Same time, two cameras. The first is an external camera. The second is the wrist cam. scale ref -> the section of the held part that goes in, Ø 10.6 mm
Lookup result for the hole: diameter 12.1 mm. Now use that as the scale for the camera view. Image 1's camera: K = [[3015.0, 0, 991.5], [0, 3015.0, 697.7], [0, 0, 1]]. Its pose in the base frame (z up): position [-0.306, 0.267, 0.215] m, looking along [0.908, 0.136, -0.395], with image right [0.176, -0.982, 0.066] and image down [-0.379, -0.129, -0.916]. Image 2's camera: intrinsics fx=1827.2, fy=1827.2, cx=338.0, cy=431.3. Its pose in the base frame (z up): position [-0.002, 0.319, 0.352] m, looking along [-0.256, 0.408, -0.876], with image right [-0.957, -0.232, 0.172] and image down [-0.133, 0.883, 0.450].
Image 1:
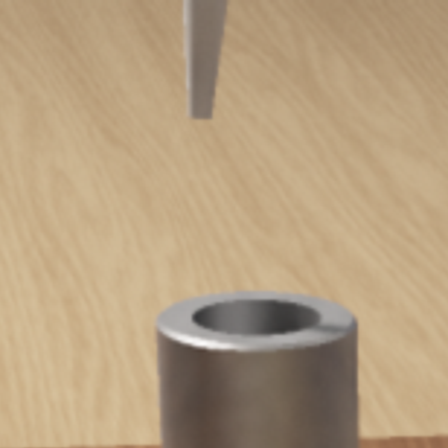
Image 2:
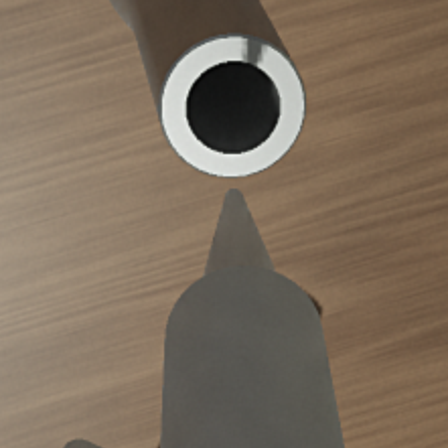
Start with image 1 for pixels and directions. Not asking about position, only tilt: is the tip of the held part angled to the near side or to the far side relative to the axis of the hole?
near side

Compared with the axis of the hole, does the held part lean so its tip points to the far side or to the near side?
near side

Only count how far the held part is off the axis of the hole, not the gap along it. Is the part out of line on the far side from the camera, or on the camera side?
On the far side from the camera, 3.2 mm.

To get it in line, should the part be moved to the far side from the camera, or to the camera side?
To the camera side, 3.2 mm.
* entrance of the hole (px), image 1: [256, 317]
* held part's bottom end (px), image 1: [199, 117]
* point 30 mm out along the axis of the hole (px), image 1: [246, 1]
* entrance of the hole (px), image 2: [233, 108]
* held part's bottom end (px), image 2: [233, 197]
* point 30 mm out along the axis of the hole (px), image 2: [266, 187]
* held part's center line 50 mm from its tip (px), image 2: [244, 347]
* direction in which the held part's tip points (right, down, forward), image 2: [-0.07, -0.40, 0.92]
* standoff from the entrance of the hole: 18.4 mm
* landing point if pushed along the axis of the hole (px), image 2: [216, 147]
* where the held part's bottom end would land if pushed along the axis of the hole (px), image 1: [207, 307]

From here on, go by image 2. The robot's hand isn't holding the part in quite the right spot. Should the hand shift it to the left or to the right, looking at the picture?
It should shift it to the right.

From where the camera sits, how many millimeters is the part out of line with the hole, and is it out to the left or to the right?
3.8 mm, to the left
